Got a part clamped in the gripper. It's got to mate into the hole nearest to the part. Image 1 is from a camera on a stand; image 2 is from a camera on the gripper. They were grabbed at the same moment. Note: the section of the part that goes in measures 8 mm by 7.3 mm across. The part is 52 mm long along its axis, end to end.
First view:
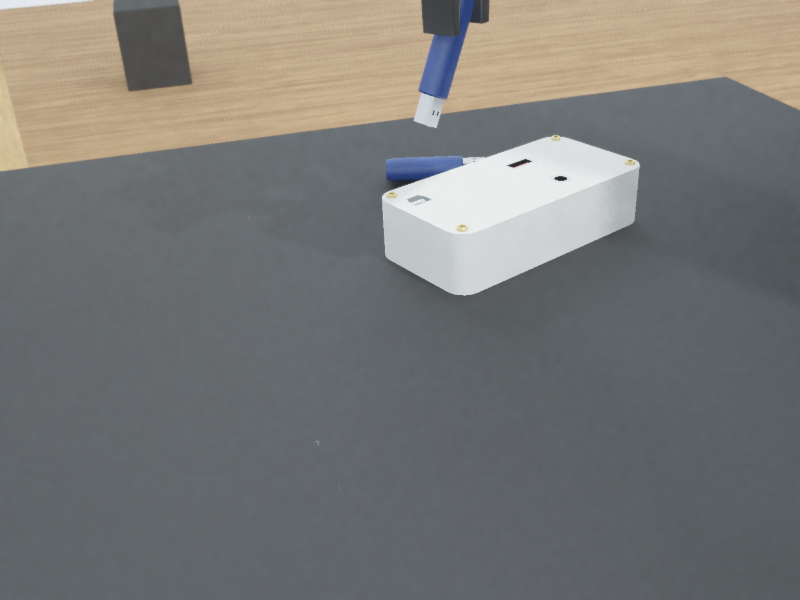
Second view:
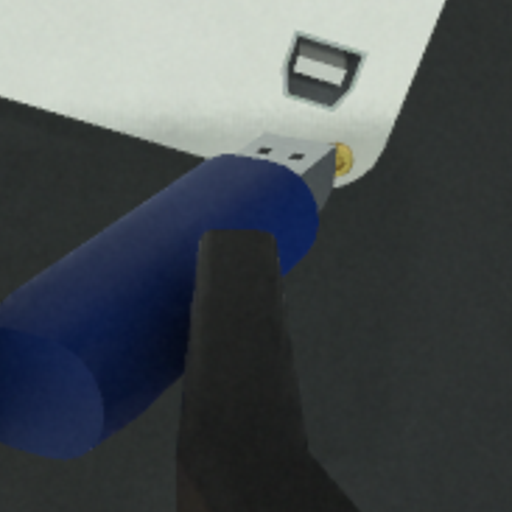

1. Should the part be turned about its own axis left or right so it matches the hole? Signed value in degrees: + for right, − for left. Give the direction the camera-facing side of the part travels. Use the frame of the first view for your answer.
-17.3
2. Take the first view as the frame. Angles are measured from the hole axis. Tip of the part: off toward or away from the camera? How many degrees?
Toward, 14.7°
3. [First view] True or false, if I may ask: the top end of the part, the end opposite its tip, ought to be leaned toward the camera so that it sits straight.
True
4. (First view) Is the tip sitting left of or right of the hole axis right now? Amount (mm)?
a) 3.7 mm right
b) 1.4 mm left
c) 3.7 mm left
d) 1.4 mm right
a
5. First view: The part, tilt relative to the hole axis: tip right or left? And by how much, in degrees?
left, 18.1 deg
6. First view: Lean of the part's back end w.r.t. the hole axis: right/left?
right
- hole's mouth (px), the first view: [418, 199]
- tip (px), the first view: [424, 124]
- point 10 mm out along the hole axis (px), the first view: [417, 177]
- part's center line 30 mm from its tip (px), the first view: [445, 51]
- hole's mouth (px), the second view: [320, 73]
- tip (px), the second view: [299, 171]
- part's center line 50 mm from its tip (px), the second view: [42, 381]
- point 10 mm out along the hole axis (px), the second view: [321, 105]
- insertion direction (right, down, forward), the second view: [0.03, -0.51, 0.86]
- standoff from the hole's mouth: 32.7 mm
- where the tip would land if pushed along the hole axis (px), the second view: [298, 54]
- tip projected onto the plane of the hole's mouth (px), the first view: [426, 198]
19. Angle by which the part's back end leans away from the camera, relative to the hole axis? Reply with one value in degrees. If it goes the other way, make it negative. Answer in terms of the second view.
-8.8
